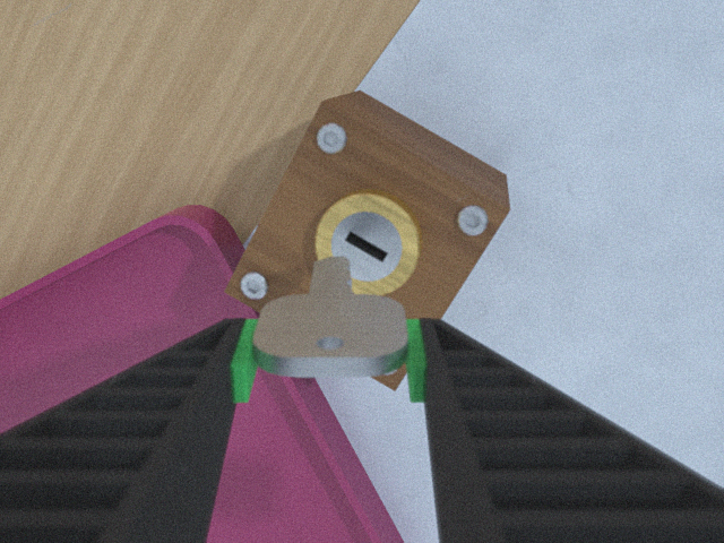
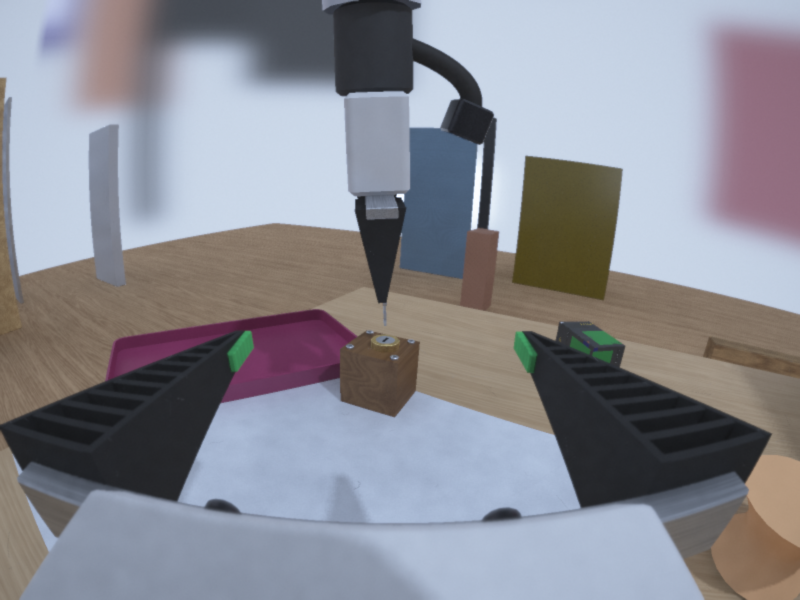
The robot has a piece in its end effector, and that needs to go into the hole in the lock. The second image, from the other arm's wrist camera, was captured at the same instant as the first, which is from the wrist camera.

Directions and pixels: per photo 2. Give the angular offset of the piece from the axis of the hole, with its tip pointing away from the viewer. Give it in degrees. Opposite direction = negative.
+10
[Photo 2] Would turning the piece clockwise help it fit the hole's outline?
Yes.
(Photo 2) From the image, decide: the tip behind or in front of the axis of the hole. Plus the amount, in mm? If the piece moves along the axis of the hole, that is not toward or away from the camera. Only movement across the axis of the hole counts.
3.7 mm behind
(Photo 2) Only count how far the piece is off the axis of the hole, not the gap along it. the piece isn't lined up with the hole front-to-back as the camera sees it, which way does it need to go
forward, toward the camera
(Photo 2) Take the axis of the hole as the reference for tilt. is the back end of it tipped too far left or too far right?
left
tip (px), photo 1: (338, 261)
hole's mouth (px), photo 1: (366, 246)
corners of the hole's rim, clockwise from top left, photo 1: (350, 230), (388, 253), (382, 262), (344, 240)
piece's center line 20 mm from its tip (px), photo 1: (334, 302)
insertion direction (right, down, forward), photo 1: [0.16, -0.27, 0.95]
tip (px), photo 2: (385, 325)
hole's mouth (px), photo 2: (385, 339)
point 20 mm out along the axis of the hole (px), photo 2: (386, 315)
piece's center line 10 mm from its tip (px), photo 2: (384, 313)
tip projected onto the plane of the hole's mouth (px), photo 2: (384, 337)
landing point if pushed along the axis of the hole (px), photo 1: (348, 247)
